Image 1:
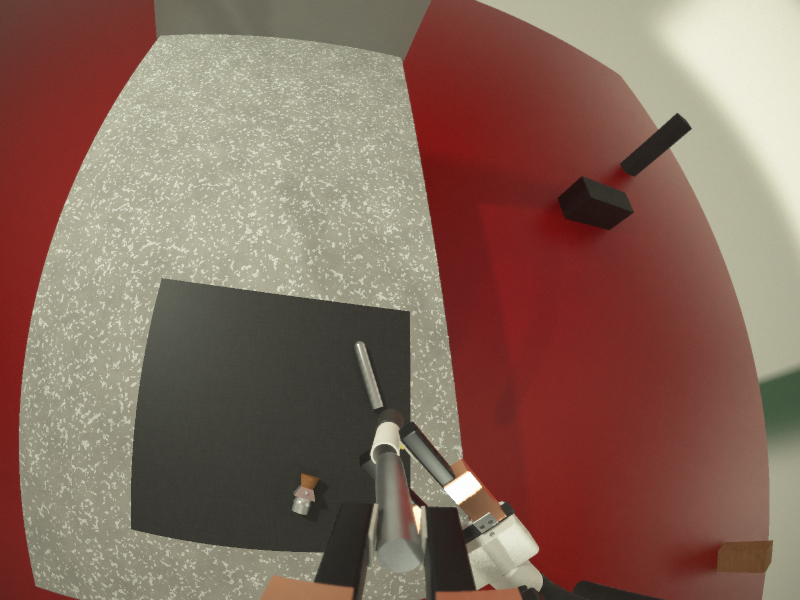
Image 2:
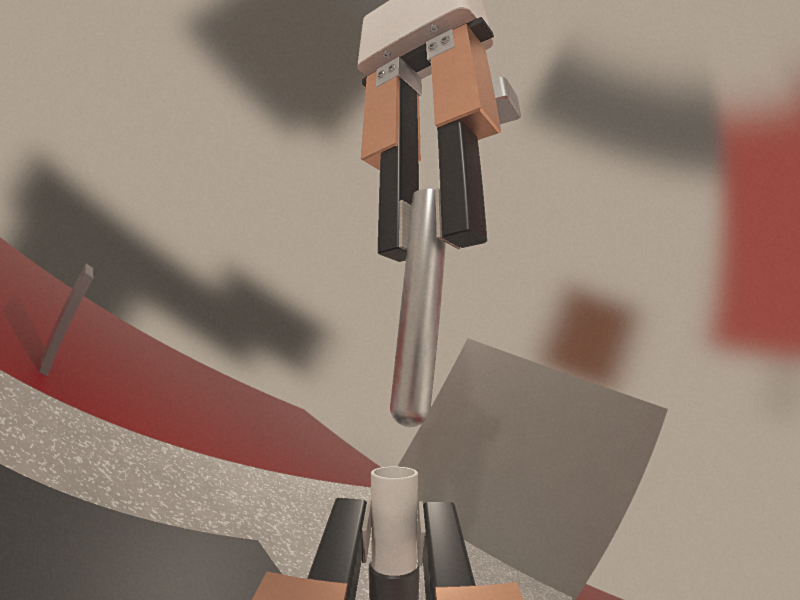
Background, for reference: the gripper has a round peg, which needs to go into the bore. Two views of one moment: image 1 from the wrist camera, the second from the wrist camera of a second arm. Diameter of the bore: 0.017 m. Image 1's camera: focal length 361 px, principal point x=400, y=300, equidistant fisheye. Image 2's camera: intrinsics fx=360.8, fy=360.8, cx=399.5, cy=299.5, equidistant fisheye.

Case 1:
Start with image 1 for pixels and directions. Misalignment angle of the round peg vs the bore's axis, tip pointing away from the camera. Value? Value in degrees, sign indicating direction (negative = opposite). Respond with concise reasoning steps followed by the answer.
Tip at x=388, y=460
50 mm back along its center line: x=392, y=497
If it were straight, that would be at x=383, y=500
The difference has a component of 4.3 px closer to the camera
At about 1.68 px/mm, that's 4.3 / 1.68 = 2.6 mm
Its tail end leans asin(2.6 / 50) = 3° that way, so its tip points farther from the camera
=> 3

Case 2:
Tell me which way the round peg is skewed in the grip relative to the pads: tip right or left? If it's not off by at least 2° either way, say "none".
Left

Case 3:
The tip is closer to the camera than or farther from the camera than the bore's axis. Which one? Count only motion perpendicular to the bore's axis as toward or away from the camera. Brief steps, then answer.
Image 1: tip at x=388, y=460, bore at x=384, y=455
Image 2: tip at x=408, y=426, bore at x=394, y=472
Let g be the gap along the axis, d the offset away from image 1's camera, and s the offset to the right in image 1
s ≈ 3.0 mm
In image 1 it looks 3.3 mm out along the axis: 0.4 g + 0.92 d - 0.01 s = 3.3
In image 2 it looks 19.1 mm out along the axis: 0.96 g - 0.2 d - 0.2 s = 19.1
Solving: g = 19.5 mm, d = -4.9 mm
=> Closer

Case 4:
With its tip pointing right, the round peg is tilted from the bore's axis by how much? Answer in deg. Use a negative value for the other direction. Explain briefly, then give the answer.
Tip at x=388, y=460
50 mm back along its center line: x=392, y=497
If it were straight, that would be at x=383, y=500
The difference has a component of 9.2 px right
At about 2.04 px/mm, that's 9.2 / 2.04 = 4.5 mm
Its tail end leans asin(4.5 / 50) = 5° that way, so its tip points left
=> -5

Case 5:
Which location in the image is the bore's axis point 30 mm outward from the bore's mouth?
x=381, y=474

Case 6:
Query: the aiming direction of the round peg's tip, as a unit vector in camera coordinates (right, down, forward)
[-0.07, 0.07, 1.00]

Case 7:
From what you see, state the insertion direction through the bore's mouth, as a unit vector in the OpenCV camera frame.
[0.03, 0.03, 1.00]

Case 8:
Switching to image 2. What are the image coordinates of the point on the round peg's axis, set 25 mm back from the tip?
x=414, y=367

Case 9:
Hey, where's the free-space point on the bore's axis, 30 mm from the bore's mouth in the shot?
x=394, y=401

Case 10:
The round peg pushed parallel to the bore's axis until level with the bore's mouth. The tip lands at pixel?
x=407, y=471

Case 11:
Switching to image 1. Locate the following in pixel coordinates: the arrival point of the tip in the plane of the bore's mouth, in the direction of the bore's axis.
x=390, y=449
